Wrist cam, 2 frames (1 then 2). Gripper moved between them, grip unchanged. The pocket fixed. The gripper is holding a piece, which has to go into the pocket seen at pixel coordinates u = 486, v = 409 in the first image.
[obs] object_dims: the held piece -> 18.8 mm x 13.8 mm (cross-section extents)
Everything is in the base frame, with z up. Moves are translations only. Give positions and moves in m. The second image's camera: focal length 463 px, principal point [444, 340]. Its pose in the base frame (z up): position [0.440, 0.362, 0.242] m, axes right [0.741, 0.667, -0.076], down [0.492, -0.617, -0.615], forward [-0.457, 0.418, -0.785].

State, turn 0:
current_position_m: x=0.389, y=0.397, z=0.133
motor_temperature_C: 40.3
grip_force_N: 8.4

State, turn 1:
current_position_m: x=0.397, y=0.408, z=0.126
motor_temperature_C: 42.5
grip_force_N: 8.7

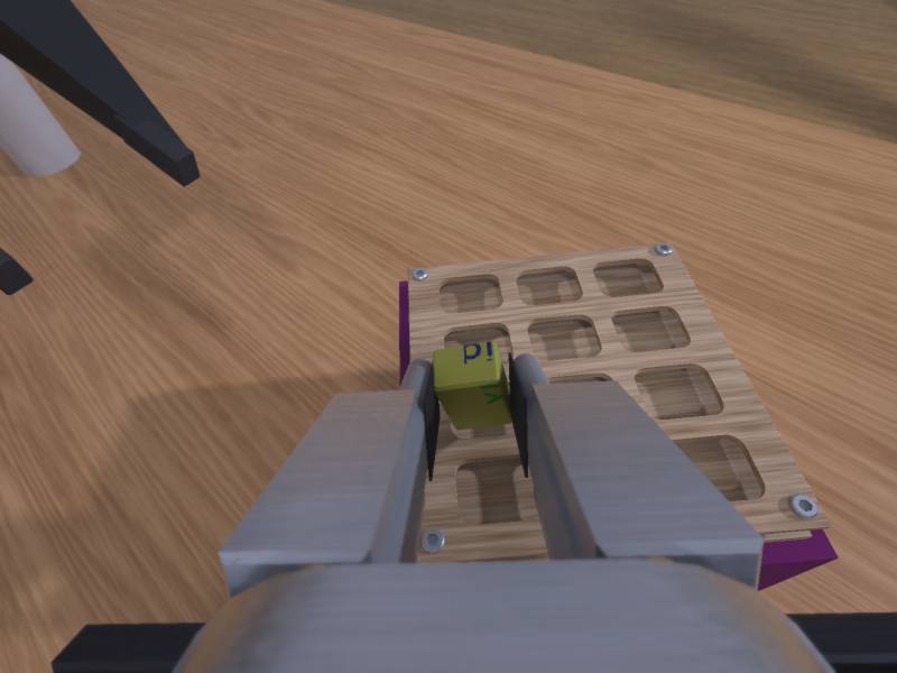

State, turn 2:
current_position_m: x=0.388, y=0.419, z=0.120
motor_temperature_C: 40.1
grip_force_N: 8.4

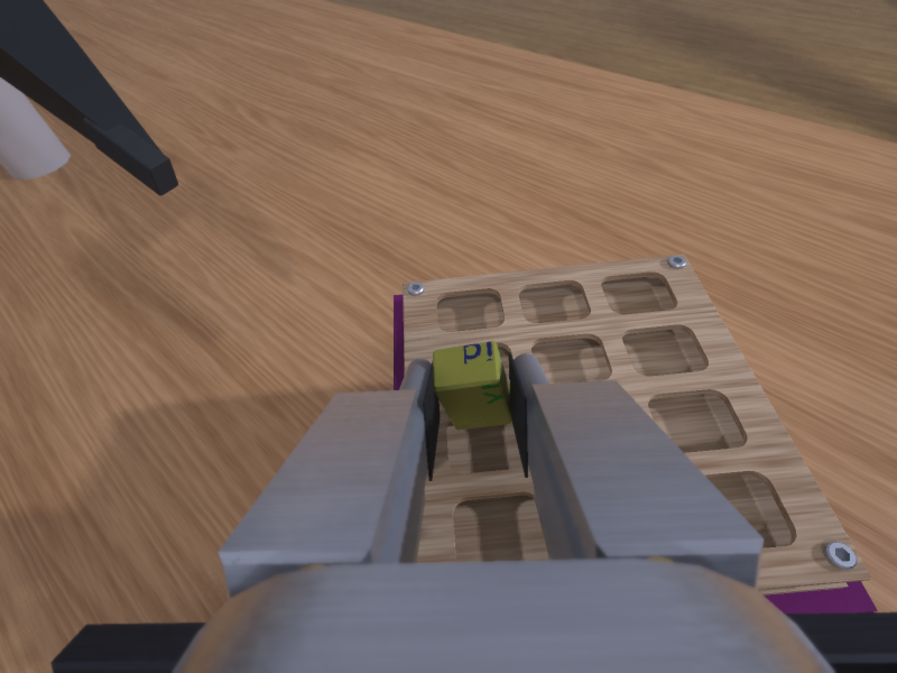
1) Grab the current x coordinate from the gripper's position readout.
0.388 m
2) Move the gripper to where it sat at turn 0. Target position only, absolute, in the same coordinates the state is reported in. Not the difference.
x=0.389, y=0.397, z=0.133
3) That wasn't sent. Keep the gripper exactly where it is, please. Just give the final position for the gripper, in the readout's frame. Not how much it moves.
x=0.388, y=0.419, z=0.120
